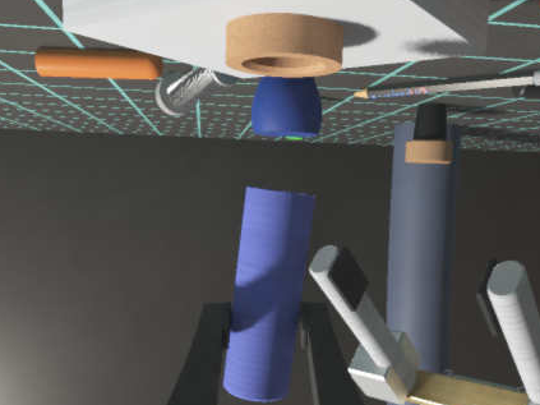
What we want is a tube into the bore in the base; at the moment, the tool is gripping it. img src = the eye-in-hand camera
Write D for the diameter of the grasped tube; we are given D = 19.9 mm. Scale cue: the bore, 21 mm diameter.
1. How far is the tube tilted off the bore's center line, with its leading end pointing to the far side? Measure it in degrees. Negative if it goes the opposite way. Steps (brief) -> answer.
If it were straight, the tube would be seen about 91° from end-on
It's seen about 91° from end-on
Its back end leans 91 - 91 = 0°
Answer: 0
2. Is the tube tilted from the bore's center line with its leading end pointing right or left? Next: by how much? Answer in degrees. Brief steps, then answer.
Leading end at (281, 191)
50 mm back along its center line: (259, 357)
If it were straight, that would be at (275, 358)
The difference has a component of 15.9 px left
At about 3.31 px/mm, that's 15.9 / 3.31 = 4.8 mm
Its back end leans asin(4.8 / 50) = 6° that way, so its leading end points right
Answer: Right, 6°
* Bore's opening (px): (283, 66)
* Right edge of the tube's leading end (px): (315, 195)
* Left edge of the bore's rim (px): (247, 64)
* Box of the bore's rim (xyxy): [247, 58, 320, 73]
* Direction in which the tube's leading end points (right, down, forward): [0.13, -0.98, -0.16]
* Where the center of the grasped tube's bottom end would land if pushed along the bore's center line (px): (285, 62)
